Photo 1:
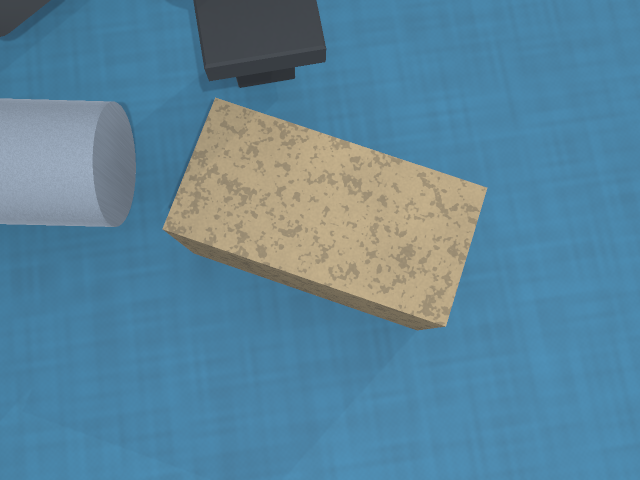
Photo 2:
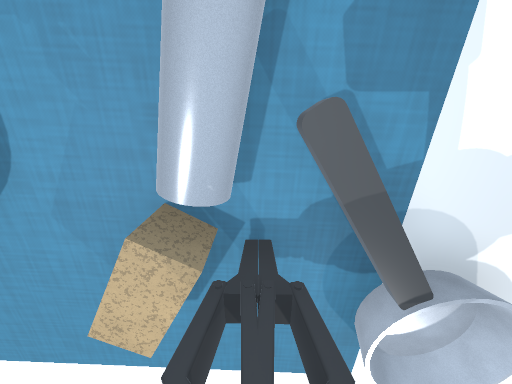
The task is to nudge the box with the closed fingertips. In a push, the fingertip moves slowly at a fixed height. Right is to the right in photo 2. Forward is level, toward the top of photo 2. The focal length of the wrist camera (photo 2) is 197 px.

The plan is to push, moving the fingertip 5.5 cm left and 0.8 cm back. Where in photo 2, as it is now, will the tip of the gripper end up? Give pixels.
[185, 260]

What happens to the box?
It slides, and turns counterclockwise by about 30° (seen from above).
